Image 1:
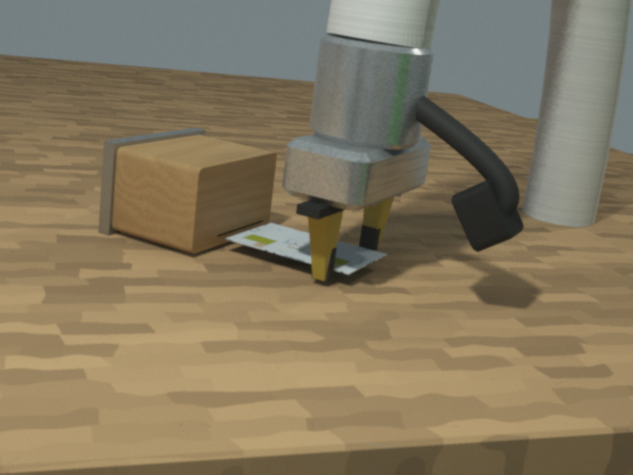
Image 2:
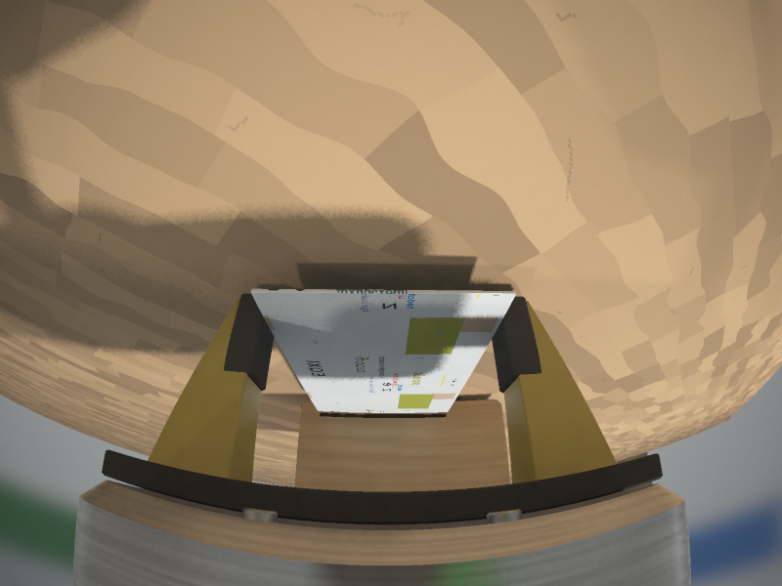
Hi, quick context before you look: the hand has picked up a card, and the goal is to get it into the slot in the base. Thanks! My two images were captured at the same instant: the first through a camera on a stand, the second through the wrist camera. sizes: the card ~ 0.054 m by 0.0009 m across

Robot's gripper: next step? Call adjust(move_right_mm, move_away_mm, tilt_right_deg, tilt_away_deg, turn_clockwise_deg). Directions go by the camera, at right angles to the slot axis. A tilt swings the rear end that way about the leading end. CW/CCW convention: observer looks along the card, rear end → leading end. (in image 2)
adjust(0.1, -0.1, 0, 0, 0)
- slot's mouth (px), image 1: [241, 228]
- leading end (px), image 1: [249, 230]
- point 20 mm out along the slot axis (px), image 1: [267, 235]
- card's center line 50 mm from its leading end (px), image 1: [316, 249]
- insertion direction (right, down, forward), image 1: [-0.87, -0.24, 0.43]
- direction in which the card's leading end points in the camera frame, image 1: [-0.87, -0.24, 0.43]
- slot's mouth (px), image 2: [383, 416]
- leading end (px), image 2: [382, 412]
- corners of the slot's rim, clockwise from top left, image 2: [321, 412], [444, 413], [445, 417], [320, 416]
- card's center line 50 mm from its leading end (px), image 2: [382, 364]
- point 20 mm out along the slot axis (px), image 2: [383, 402]
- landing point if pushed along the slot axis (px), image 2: [382, 415]
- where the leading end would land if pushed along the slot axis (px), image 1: [241, 228]
